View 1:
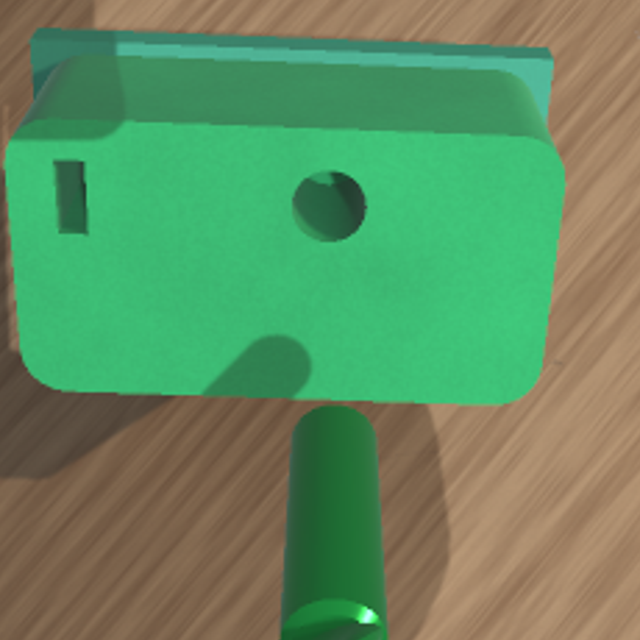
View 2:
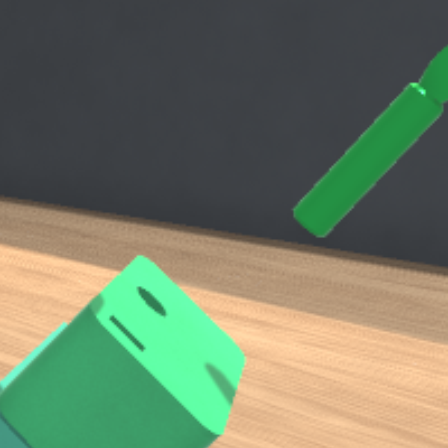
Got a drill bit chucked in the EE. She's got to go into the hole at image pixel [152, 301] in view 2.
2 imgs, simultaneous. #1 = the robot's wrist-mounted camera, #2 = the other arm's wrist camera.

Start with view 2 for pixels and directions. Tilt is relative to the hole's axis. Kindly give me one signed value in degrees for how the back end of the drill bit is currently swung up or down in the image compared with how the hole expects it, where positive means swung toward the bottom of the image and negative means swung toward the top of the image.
-2.8°

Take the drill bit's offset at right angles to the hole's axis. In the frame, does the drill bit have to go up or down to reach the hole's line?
It has to go up in the frame.

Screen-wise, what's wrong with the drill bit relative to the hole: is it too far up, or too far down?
It's too far down on the screen.

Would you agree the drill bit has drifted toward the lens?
No

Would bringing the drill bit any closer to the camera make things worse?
No
